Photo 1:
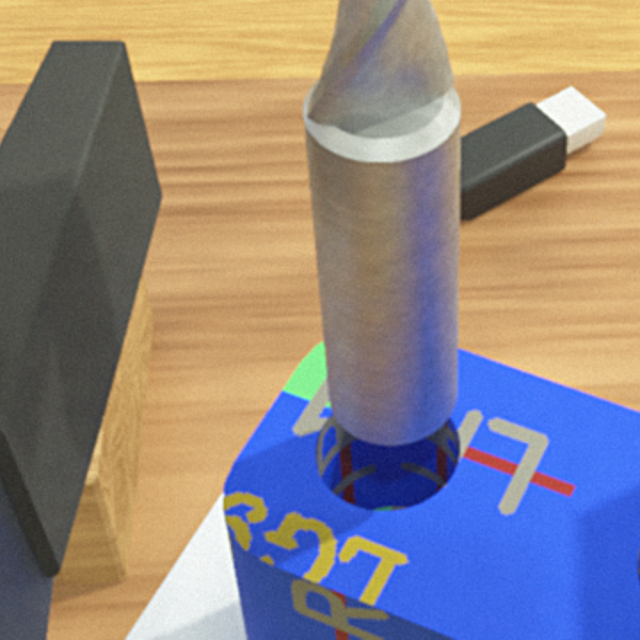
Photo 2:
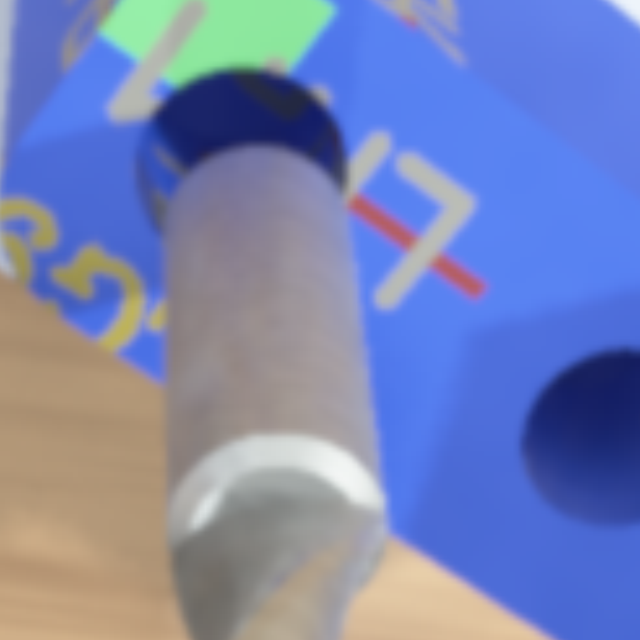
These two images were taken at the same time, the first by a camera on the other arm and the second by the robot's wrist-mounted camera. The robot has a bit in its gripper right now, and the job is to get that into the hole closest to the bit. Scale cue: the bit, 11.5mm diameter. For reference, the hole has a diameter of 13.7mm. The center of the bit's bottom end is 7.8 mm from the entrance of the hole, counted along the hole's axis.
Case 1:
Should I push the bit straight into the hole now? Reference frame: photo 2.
Yes. It's lined up and straight, so slide it straight in.
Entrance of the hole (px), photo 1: (388, 448)
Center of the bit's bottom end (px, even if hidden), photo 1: (393, 399)
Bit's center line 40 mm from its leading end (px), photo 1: (380, 61)
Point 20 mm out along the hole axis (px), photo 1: (381, 310)
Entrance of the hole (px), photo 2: (241, 171)
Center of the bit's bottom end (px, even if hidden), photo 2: (256, 229)
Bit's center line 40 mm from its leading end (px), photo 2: (280, 579)
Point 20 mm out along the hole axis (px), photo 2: (251, 318)
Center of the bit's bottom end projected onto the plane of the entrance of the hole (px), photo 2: (252, 175)
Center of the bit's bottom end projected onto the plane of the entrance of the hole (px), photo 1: (395, 449)
